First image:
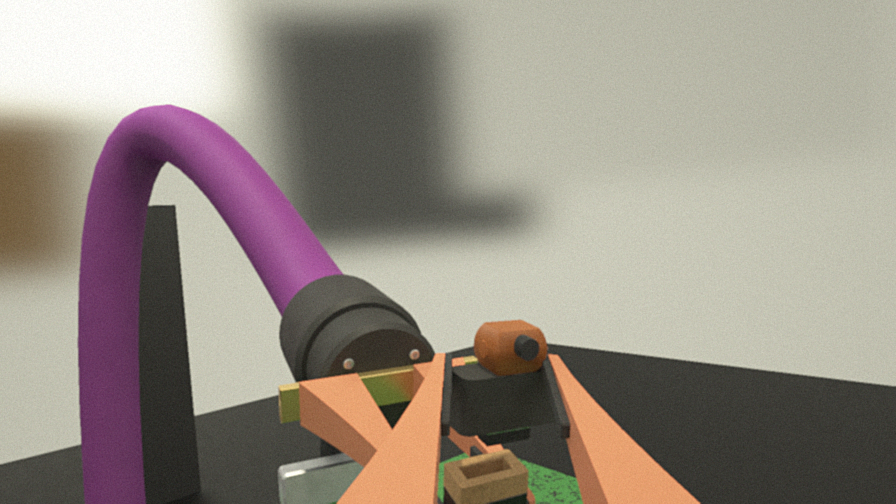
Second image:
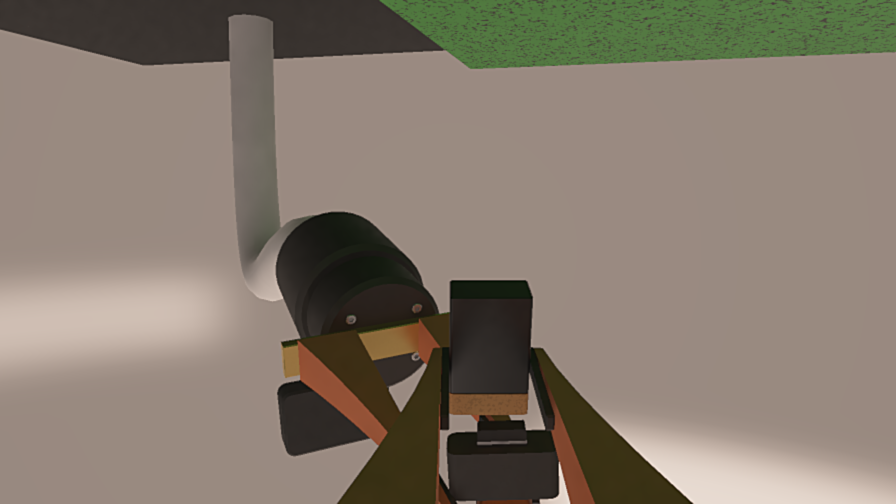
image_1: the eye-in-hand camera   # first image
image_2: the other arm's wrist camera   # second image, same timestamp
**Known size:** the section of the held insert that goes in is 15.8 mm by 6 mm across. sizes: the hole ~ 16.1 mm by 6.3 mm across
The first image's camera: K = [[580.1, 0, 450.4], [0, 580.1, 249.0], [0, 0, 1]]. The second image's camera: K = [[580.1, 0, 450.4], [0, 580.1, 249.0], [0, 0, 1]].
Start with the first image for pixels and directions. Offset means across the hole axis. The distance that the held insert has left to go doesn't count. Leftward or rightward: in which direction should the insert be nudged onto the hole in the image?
Leftward

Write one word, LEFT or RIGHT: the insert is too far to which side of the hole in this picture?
RIGHT

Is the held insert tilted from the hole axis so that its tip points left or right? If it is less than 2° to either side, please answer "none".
none

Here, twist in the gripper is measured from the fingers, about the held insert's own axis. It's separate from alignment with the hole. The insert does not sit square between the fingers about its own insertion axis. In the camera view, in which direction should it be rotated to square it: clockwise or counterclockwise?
Clockwise

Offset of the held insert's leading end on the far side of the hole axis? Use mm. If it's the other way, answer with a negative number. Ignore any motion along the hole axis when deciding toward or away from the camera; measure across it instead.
1

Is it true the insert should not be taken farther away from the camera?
Yes

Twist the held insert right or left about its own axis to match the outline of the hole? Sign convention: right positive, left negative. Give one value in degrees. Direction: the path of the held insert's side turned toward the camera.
-2

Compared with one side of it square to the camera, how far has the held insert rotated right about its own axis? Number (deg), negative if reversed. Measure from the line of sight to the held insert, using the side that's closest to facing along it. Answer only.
33

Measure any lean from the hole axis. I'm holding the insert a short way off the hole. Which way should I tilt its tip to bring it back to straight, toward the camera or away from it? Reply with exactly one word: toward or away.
away

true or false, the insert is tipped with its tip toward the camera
true
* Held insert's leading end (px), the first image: (503,439)
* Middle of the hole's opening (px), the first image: (486,467)
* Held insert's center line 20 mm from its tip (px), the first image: (507,378)
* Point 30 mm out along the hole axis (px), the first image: (489,380)
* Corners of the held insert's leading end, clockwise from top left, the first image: (478,438), (518,431), (528,439), (487,446)
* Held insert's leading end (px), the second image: (501,425)
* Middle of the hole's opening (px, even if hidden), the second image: (487,401)
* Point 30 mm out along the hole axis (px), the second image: (485,479)
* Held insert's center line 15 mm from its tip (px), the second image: (502,464)
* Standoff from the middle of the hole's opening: 10 mm
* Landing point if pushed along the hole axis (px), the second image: (502,398)
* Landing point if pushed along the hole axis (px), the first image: (502,467)
